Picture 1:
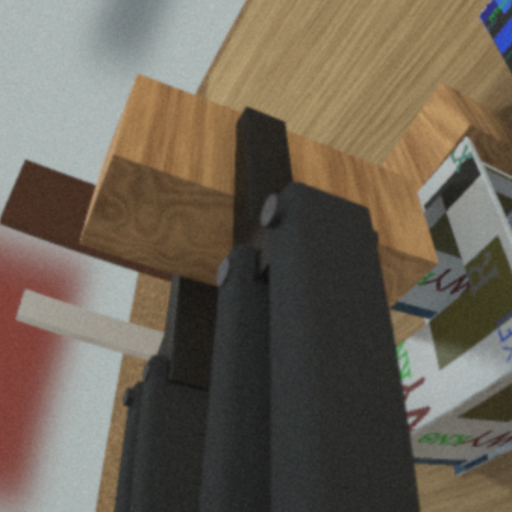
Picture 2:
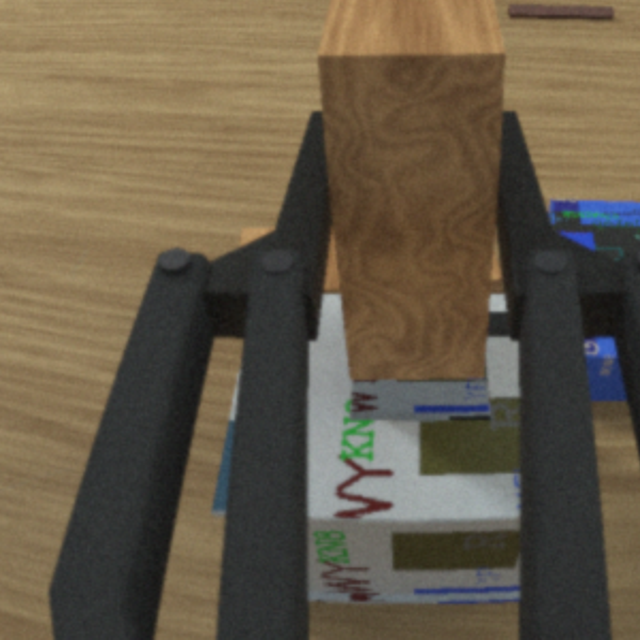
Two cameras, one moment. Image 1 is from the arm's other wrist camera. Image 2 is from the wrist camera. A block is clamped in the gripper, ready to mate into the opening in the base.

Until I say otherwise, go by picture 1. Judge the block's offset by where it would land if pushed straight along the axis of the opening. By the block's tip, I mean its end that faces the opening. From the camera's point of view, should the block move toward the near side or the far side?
Toward the near side.
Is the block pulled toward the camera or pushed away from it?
pushed
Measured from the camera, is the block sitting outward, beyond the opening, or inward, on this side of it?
Outward
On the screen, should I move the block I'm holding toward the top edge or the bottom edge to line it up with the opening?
bottom
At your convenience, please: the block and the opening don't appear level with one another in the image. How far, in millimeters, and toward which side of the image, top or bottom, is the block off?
Toward the top, 2.9 mm
